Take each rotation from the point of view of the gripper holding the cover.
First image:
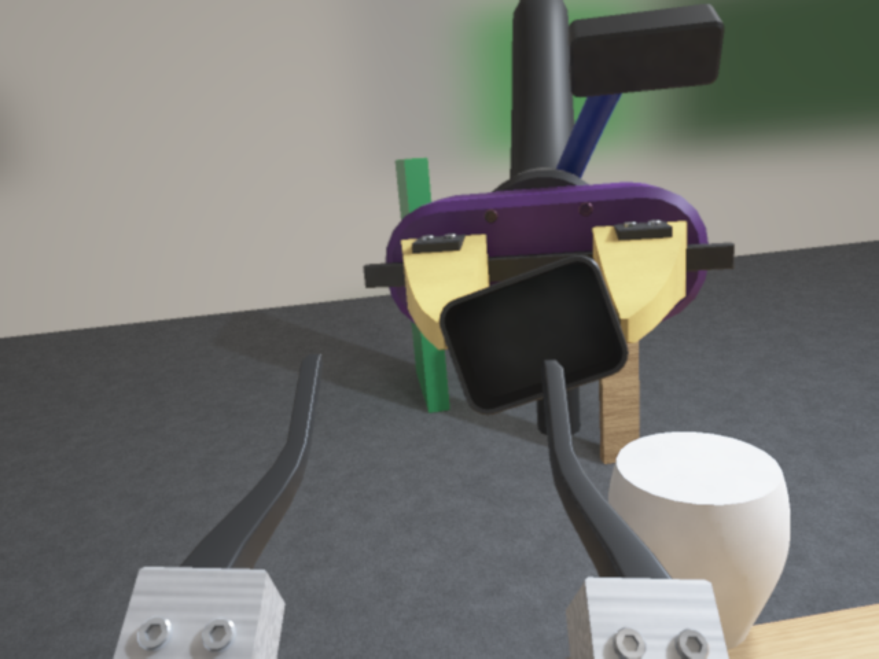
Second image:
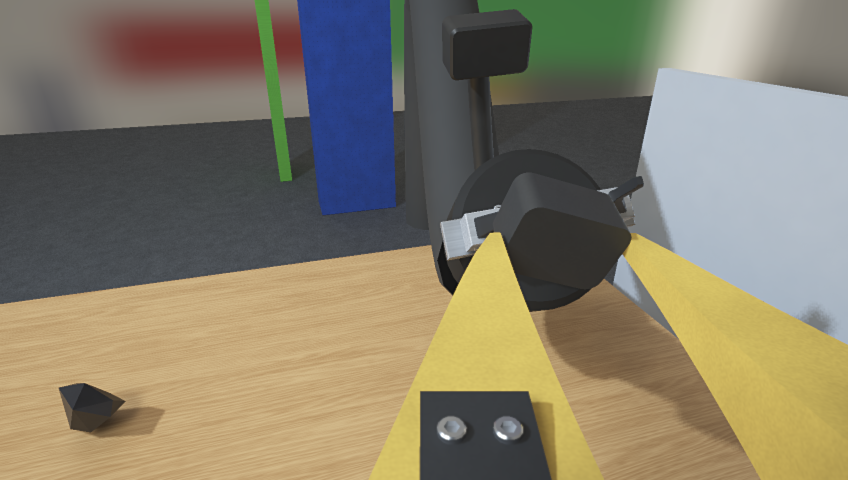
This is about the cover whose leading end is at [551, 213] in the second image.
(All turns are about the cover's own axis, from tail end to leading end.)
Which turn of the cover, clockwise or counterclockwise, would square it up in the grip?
Counterclockwise
